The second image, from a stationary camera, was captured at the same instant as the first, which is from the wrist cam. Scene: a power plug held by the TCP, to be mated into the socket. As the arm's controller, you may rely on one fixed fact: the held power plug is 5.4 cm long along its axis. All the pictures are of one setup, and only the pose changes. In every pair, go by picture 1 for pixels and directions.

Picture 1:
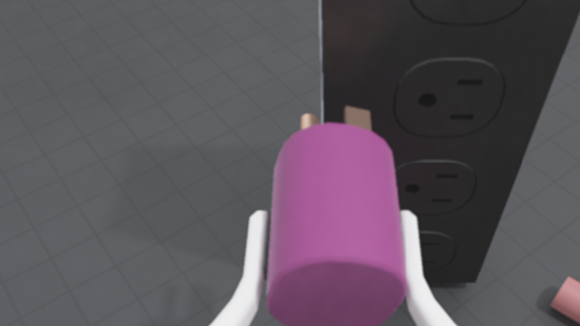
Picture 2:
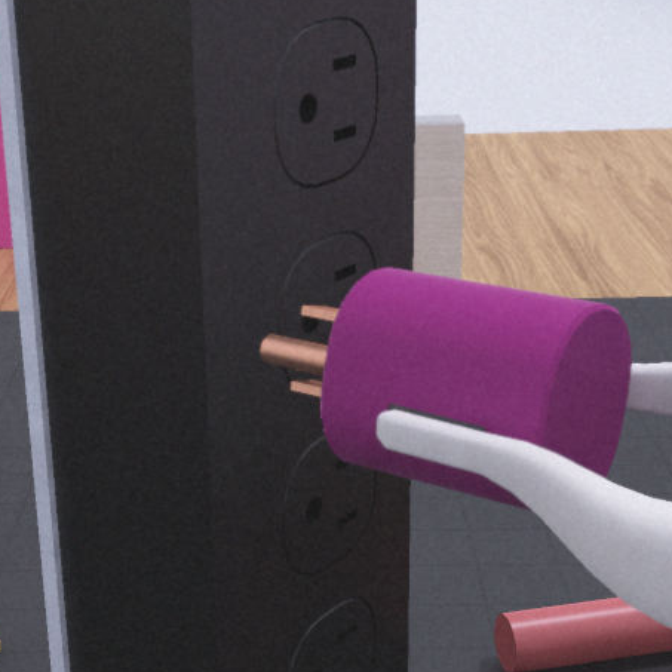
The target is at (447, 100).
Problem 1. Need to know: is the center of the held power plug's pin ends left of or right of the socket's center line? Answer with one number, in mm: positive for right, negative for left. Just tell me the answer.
-32.5

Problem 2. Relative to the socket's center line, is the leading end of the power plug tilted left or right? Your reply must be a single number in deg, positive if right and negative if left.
-1

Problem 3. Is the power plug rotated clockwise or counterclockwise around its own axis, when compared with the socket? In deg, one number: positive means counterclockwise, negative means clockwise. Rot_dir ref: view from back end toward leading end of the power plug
-16
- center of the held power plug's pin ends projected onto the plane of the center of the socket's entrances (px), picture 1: (331, 84)
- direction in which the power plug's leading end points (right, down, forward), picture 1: [-0.02, -0.80, 0.60]

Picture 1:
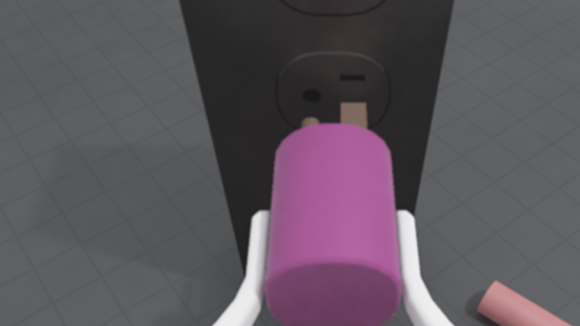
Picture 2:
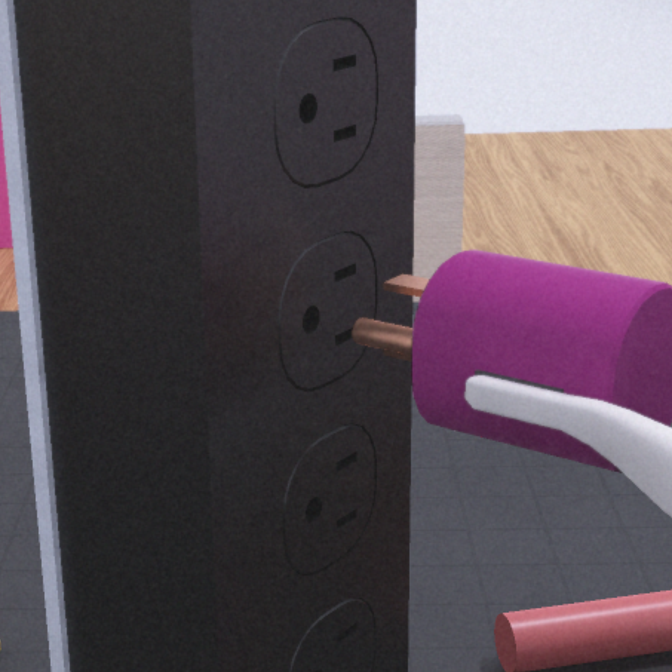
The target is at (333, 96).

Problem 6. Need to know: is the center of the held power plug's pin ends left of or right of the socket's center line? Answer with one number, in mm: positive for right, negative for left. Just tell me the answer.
0.0

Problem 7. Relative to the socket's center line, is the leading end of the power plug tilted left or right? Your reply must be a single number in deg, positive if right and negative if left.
0

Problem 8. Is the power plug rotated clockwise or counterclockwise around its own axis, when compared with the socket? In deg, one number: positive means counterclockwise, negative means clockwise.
0
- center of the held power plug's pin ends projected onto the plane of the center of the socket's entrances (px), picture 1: (333, 96)
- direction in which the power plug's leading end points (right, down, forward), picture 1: [0.00, -0.81, 0.59]

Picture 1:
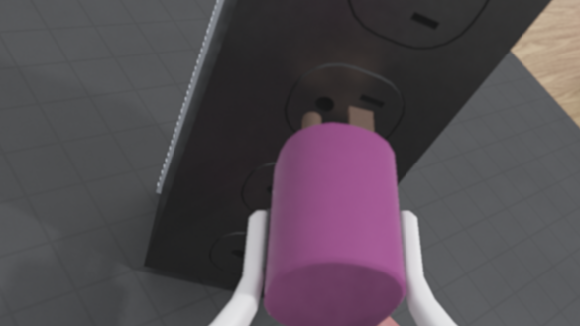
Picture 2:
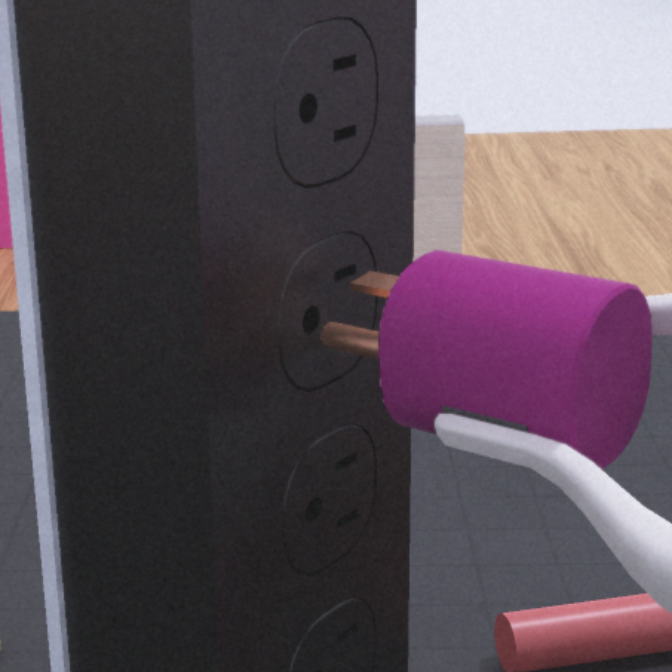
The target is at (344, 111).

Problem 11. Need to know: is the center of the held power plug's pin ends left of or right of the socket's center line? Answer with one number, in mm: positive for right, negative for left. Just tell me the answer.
-2.9

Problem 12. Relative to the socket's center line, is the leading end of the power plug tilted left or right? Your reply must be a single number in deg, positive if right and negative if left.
0

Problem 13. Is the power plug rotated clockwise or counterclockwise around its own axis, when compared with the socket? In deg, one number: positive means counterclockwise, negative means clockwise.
7
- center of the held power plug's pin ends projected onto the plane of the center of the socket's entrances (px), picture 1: (333, 107)
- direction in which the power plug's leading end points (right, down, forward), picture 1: [0.00, -0.81, 0.59]

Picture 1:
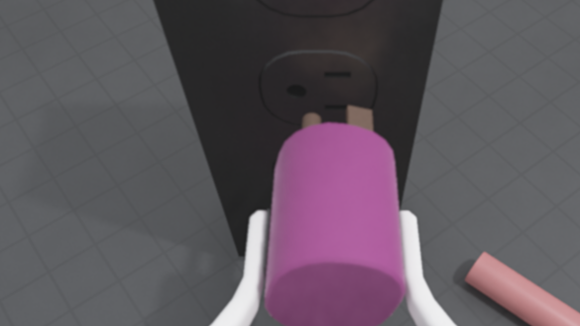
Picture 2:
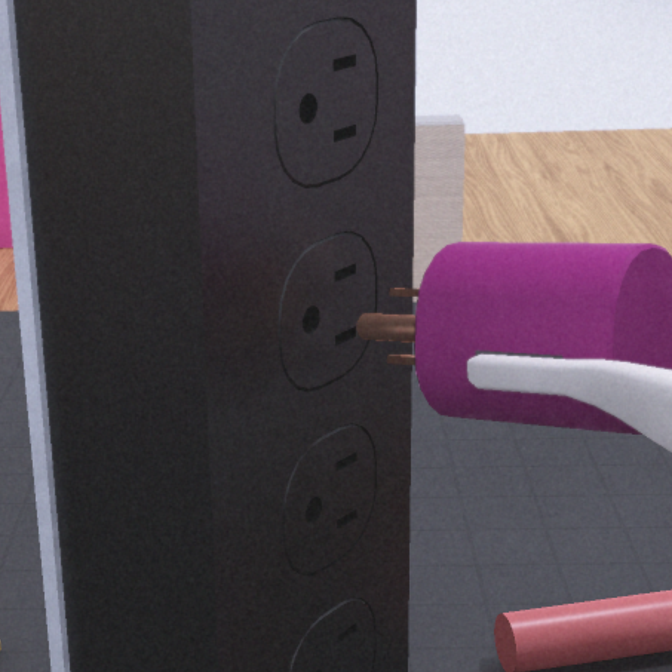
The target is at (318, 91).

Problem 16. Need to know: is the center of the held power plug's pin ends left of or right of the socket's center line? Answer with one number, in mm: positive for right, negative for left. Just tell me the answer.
4.1

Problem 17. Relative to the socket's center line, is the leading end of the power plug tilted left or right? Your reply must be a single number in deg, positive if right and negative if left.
0

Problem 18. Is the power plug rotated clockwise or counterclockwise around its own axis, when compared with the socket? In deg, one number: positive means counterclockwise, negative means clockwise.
-15
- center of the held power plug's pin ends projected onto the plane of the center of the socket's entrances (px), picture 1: (333, 97)
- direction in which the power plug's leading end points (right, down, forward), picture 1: [0.00, -0.81, 0.59]

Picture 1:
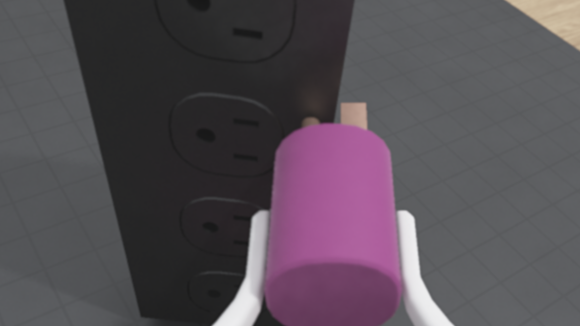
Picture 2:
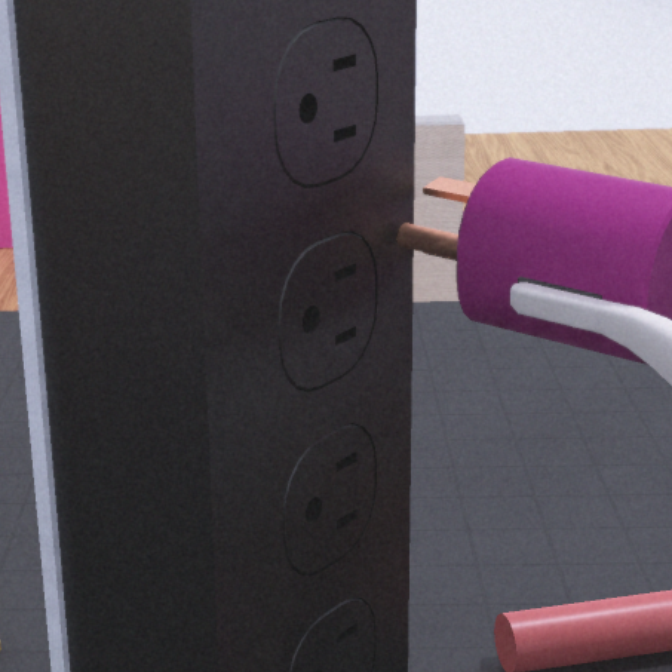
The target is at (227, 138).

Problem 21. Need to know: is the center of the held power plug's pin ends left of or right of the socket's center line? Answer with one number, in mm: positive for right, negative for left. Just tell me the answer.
27.5

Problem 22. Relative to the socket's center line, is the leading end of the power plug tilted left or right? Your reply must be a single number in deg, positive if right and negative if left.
-3

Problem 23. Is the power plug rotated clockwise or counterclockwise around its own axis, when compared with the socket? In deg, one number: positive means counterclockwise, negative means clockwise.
7
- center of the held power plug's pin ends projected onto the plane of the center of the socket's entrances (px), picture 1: (333, 121)
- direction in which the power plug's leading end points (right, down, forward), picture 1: [0.00, -0.81, 0.59]

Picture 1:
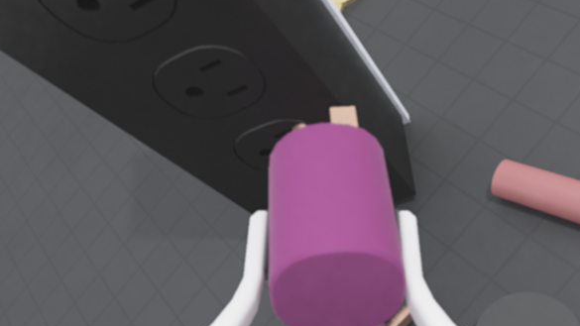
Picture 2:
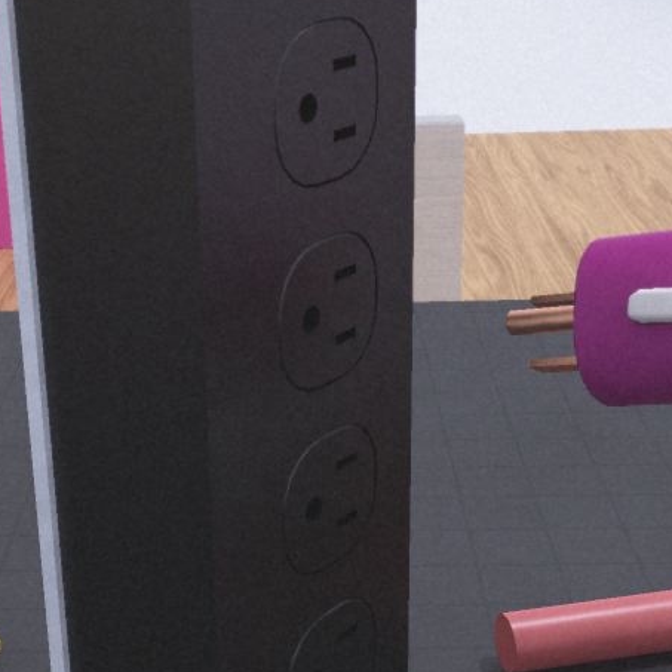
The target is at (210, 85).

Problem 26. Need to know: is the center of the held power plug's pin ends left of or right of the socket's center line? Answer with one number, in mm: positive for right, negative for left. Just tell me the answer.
30.7

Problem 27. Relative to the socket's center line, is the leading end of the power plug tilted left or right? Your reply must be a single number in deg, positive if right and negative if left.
2

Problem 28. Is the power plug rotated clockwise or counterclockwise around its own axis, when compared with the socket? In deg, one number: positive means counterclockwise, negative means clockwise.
-28
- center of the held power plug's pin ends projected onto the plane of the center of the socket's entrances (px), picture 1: (315, 60)
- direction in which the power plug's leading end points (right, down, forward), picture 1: [-0.07, -0.76, 0.64]
